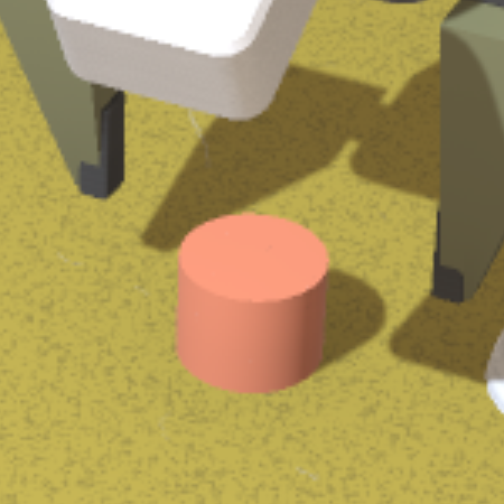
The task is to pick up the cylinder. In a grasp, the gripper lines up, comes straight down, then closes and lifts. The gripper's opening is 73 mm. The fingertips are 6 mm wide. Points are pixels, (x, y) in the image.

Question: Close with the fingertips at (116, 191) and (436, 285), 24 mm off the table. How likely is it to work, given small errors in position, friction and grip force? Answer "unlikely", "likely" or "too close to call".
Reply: too close to call
